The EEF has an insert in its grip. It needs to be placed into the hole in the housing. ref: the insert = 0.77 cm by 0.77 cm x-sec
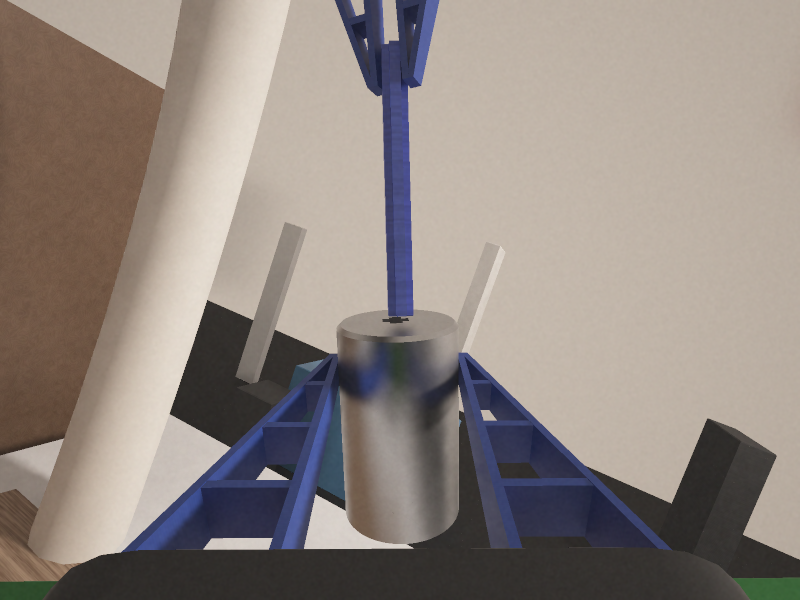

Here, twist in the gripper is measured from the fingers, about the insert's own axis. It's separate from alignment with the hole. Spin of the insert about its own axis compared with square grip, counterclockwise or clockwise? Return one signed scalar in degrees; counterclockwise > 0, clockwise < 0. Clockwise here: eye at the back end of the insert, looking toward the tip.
26.0
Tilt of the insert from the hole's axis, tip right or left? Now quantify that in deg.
0.0°
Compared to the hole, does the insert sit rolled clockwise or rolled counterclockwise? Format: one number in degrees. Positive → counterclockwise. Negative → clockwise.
0.1
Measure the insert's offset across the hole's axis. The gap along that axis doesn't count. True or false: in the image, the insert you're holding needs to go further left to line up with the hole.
True
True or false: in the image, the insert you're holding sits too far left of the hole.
False
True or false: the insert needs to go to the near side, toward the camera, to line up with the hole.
False
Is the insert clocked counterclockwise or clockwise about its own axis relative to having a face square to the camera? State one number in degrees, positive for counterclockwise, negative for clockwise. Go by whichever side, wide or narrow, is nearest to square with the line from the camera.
4.4
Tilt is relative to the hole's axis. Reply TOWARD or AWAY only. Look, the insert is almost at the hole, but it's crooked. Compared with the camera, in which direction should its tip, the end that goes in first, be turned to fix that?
AWAY
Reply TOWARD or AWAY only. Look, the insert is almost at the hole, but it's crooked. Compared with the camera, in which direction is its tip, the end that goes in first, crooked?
TOWARD
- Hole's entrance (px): (395, 320)
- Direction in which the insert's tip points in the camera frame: [0.03, 1.00, 0.03]
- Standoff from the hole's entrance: 2 mm
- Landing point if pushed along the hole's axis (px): (400, 323)
